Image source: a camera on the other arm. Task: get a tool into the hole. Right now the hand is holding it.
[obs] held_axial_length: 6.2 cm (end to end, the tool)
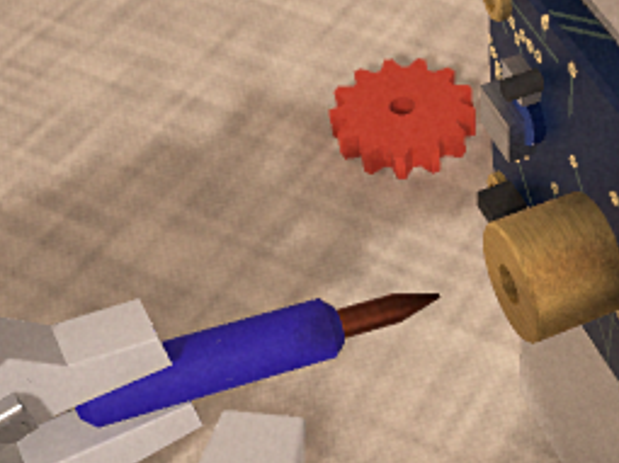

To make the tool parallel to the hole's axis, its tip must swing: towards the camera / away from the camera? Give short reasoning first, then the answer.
If it were straight, the tool would be seen about 78° from end-on
It's seen about 75° from end-on
Its back end leans 78 - 75 = 3° towards the camera, so its tip points away from the camera
Answer: towards

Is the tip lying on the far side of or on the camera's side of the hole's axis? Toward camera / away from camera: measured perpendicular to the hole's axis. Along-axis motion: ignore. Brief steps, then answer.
Tip at [439, 295], hole at [508, 284]
Gap along the axis ≈ 2.1 mm
Pushed straight in, it lands at [450, 291]
Its miss has a component of 56.3 px away from the camera
Scale that way ≈ 1.54 px/mm
Offset = 56.3 / 1.54 = 36.6 mm
Answer: far side

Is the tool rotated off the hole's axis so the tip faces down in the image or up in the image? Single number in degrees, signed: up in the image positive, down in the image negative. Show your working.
Tip at [439, 295]
50 mm back along its center line: [149, 378]
If it were straight, that would be at [159, 401]
The difference has a component of 24.2 px up in the image
At about 6.23 px/mm, that's 24.2 / 6.23 = 3.9 mm
Its back end leans asin(3.9 / 50) = 4° that way, so its tip points down in the image
Answer: -4

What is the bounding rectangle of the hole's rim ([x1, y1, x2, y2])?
[499, 264, 518, 305]

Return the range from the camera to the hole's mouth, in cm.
14.7 cm

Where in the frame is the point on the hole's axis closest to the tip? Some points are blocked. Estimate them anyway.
[495, 289]
